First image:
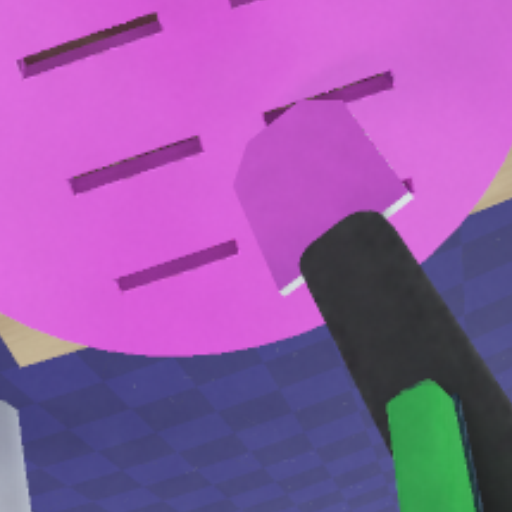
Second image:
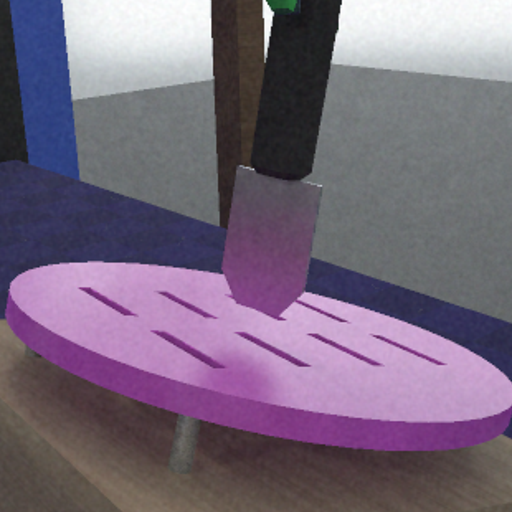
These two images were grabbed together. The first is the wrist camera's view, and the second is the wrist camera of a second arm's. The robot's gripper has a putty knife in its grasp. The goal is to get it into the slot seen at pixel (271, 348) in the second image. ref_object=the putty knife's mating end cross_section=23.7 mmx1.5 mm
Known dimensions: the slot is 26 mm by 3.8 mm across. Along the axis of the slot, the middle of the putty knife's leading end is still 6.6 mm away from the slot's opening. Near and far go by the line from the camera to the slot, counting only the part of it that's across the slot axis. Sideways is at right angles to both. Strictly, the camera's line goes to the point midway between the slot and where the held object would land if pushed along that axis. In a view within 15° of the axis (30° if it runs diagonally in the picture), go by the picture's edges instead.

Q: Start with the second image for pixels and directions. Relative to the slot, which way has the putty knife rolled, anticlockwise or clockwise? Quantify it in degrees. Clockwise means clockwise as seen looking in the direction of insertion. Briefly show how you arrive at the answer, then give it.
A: Across its tip, its midline runs from [236, 303] to [277, 316]
Matched to the slot, that would run from [243, 301] to [271, 317]
So it's rolled about 23° anticlockwise
Final answer: 23 deg anticlockwise
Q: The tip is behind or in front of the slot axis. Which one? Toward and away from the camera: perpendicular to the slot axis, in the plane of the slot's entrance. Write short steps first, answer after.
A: The second image: tip at [257, 309], slot at [271, 348]
The first image: tip at [274, 122], slot at [330, 100]
Let g be the gap along the axis, d the offset away from the second image's camera, and s the offset to the right in the second image
s ≈ -5.7 mm
In the second image it looks 9.0 mm out along the axis: 0.97 g + 0.24 d = 9.0
In the first image it looks -2.4 mm out along the axis: 0.5 g - 0.75 d - 0.43 s = -2.4
Solving: g = 6.6 mm, d = 10.9 mm
Final answer: Behind
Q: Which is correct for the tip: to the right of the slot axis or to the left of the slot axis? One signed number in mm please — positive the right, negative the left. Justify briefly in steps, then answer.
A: Tip at [257, 309], slot at [271, 348]
Gap along the axis ≈ 6.6 mm
Pushed straight in, it lands at [251, 334]
Its miss has a component of 22.4 px to the left
Scale that way ≈ 3.95 px/mm
Offset = 22.4 / 3.95 = 5.7 mm
Final answer: -5.7
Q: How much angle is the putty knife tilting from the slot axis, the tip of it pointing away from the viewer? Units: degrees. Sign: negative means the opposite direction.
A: 6
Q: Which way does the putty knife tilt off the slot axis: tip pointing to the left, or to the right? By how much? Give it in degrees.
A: 3 deg right
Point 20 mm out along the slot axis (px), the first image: [364, 149]
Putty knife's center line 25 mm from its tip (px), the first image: [322, 204]
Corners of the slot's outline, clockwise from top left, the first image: [262, 113], [391, 70], [394, 87], [267, 130]
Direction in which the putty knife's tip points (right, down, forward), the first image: [-0.29, -0.50, 0.82]
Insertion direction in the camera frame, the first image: [-0.23, -0.43, 0.87]
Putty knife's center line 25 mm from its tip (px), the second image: [272, 215]
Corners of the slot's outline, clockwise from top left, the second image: [234, 332], [245, 332], [311, 366], [299, 366]
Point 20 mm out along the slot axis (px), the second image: [288, 270]
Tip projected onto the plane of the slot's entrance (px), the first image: [266, 106]
